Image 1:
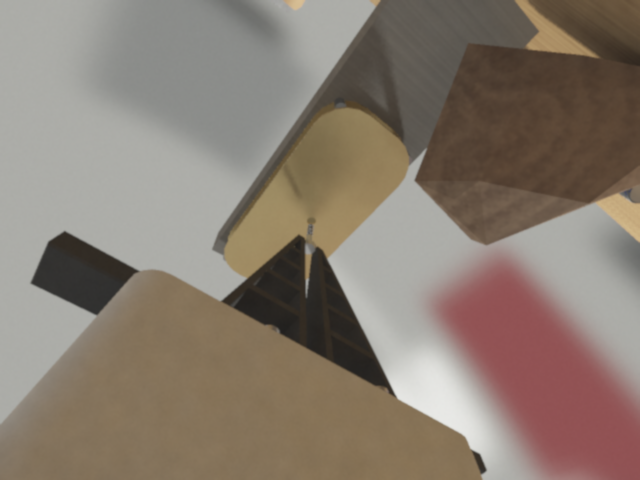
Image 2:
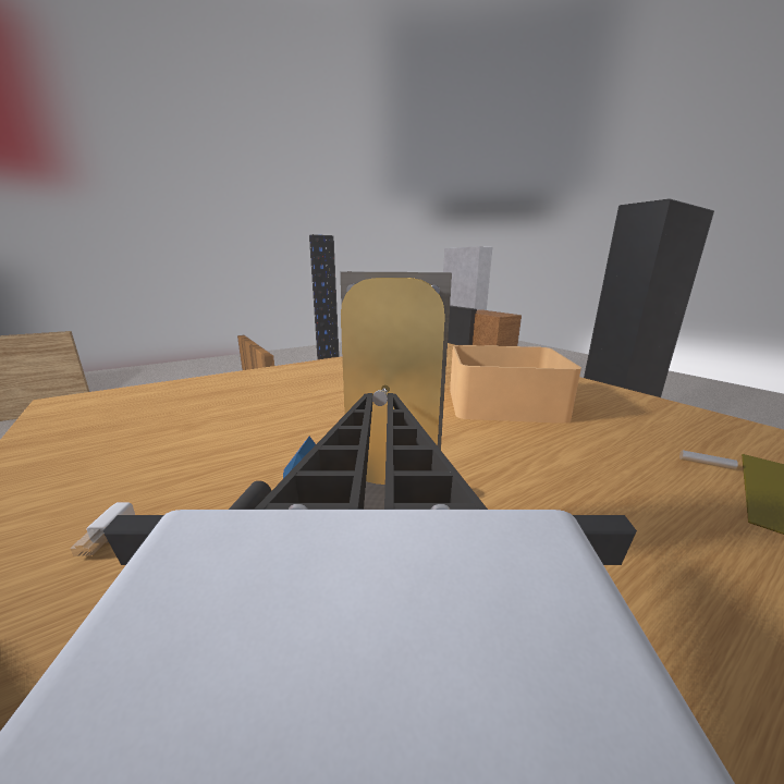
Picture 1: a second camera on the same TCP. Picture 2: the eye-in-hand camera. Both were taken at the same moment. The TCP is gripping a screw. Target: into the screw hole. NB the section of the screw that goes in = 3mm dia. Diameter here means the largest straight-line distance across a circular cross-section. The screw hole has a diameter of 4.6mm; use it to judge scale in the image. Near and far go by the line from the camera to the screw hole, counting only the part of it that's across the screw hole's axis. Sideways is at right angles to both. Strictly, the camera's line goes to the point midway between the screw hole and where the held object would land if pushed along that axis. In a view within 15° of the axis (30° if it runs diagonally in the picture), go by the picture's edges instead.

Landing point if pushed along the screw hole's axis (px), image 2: [385, 388]
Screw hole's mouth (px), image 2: [385, 389]
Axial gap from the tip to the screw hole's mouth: 4 mm
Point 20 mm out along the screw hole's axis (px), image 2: [379, 403]
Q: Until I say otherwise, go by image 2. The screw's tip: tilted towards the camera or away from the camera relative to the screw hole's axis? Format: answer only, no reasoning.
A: Away
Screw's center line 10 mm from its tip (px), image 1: [309, 239]
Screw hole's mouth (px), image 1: [311, 221]
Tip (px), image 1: [310, 225]
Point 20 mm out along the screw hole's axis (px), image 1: [311, 245]
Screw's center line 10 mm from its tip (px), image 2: [381, 395]
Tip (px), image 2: [384, 391]
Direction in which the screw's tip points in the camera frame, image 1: [0.07, -0.68, 0.73]
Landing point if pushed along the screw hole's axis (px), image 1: [310, 221]
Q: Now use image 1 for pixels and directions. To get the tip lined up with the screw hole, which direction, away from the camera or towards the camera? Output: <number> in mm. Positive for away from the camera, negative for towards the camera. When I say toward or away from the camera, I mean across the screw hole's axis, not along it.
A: 0
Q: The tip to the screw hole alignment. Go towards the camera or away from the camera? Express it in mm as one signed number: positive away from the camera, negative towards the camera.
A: 0
